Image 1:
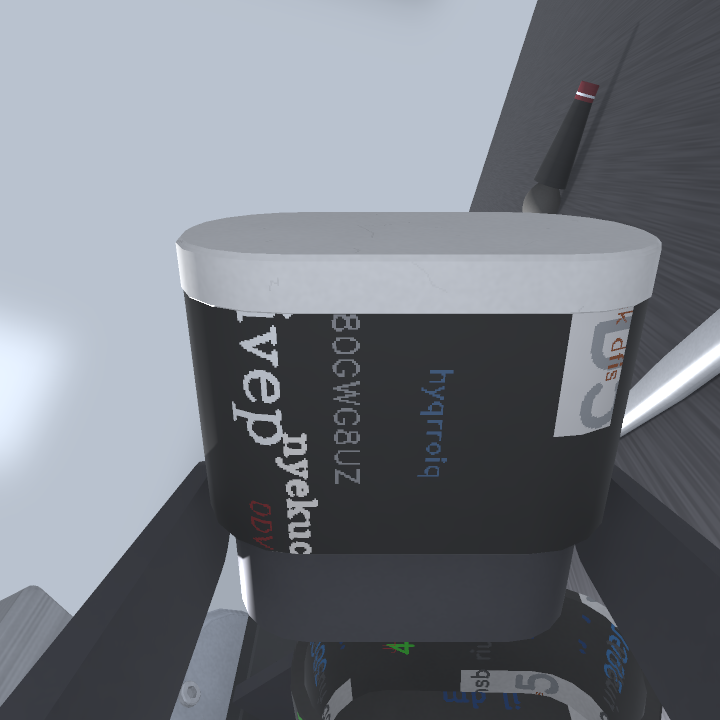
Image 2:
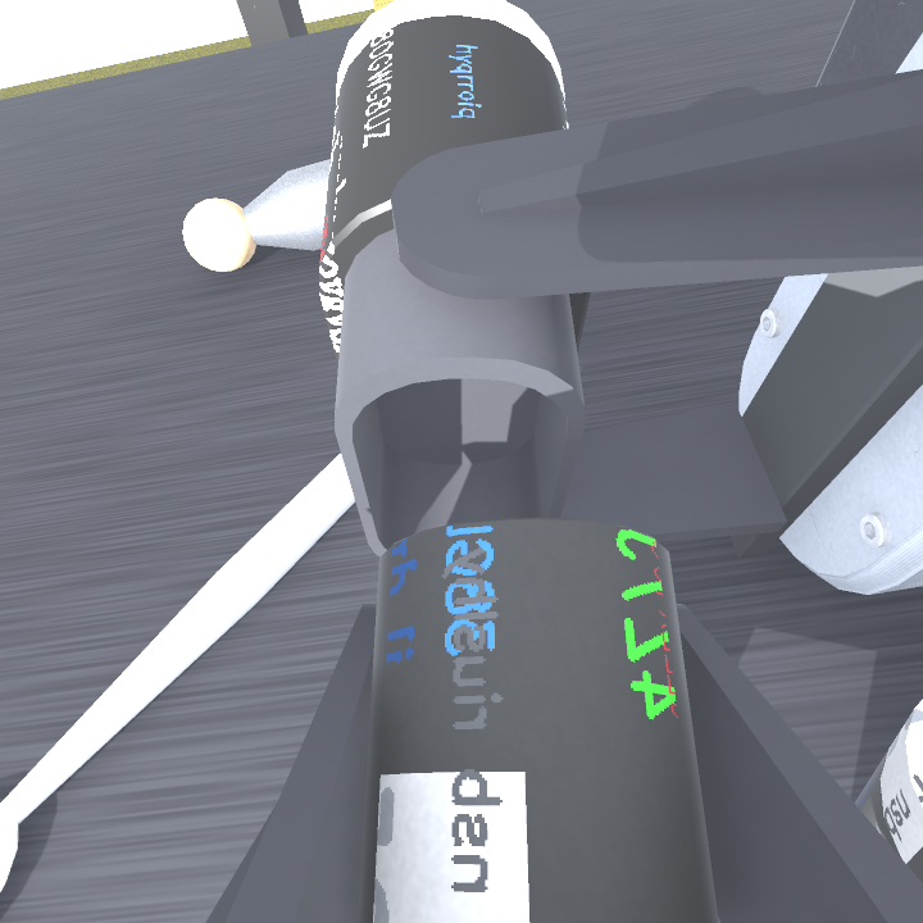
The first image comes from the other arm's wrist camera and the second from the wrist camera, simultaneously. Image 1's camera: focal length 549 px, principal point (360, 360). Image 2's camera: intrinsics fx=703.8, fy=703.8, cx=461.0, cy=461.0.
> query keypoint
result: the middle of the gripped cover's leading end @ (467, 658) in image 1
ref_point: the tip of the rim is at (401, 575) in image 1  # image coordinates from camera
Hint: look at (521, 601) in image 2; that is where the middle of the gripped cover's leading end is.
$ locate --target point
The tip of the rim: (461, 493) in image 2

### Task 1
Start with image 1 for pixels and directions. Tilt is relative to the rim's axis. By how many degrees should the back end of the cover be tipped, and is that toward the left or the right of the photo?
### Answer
3°, toward the left.
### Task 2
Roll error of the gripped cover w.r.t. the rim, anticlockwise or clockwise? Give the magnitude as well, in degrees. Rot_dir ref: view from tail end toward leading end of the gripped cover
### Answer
4° anticlockwise
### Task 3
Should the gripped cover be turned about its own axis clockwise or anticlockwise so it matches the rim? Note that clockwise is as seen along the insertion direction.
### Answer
Clockwise
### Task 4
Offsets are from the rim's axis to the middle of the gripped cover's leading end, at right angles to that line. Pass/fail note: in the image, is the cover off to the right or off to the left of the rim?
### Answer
Off to the right
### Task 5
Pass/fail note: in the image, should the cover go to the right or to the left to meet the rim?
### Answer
To the left
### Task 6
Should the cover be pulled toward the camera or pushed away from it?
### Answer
pushed
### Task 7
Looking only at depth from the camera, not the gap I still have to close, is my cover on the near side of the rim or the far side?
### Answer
It's on the near side.
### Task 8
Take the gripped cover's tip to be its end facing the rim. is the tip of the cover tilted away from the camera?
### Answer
no
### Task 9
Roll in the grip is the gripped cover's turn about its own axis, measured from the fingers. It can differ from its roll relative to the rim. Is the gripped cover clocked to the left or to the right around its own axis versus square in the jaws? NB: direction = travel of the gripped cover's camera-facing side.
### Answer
Left
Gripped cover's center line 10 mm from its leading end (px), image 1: (466, 698)
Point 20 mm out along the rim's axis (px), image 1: (397, 660)
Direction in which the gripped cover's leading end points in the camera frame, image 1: [-0.06, -0.91, -0.41]
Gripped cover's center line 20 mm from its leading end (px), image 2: (527, 774)
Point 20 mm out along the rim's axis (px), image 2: (466, 659)
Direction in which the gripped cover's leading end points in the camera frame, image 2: [0.00, -0.89, 0.45]
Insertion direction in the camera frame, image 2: [-0.03, -0.86, 0.50]
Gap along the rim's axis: 10.2 mm
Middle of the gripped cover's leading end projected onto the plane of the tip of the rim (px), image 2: (516, 528)
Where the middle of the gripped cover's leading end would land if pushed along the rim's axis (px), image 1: (472, 610)
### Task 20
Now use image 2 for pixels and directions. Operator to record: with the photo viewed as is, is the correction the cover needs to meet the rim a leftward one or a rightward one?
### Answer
Leftward
